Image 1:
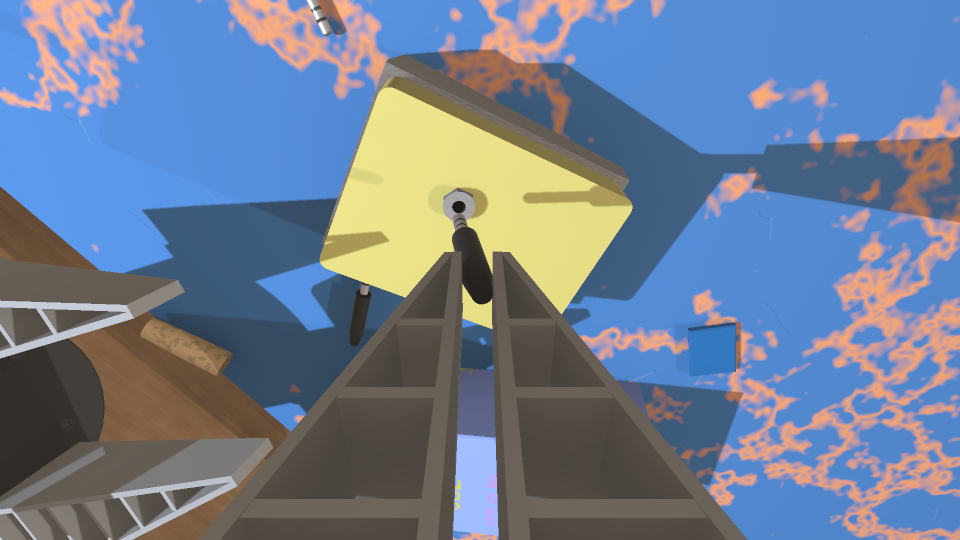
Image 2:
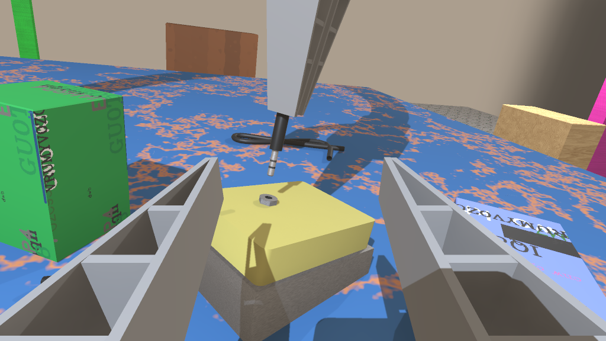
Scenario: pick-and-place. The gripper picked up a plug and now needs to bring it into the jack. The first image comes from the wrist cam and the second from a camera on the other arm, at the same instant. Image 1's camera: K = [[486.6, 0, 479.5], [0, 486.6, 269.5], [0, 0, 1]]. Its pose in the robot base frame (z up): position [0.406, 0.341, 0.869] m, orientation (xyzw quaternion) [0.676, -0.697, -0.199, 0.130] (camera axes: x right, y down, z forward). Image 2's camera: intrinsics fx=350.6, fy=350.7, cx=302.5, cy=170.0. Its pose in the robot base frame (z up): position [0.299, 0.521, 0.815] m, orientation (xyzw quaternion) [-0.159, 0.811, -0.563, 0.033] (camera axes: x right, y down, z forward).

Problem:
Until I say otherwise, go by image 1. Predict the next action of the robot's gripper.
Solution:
Swing the plug's back end 7° left and 3° farther from the camera, pivoting on its leading end. Shift the plug 1.7 mm farther from the camera. Then push it straight in.
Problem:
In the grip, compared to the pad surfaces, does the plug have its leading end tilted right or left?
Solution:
left
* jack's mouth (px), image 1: [458, 207]
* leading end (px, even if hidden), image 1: [458, 218]
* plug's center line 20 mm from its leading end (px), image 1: [468, 249]
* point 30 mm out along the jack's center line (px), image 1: [458, 255]
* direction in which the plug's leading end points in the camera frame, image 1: [-0.15, -0.46, 0.87]
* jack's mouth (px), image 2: [268, 197]
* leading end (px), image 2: [270, 175]
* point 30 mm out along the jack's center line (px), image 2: [280, 143]
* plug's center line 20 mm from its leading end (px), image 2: [278, 138]
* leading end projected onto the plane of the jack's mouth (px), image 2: [265, 196]
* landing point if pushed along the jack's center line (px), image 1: [458, 201]
